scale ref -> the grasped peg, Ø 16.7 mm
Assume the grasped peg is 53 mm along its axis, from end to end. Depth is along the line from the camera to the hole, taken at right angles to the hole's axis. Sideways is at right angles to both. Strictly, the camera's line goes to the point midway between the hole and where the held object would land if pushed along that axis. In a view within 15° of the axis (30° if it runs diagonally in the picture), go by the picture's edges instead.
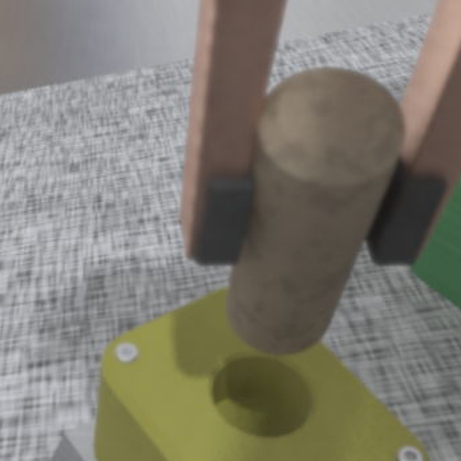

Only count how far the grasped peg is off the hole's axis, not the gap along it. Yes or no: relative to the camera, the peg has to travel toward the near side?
Yes
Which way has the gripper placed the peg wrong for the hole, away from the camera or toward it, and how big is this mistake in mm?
Away from the camera, 5.2 mm.
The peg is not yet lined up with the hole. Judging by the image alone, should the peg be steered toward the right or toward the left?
Toward the right
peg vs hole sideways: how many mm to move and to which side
1.5 mm, right
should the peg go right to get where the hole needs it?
yes
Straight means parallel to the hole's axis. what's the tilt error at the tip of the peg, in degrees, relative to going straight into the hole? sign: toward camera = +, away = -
-16°
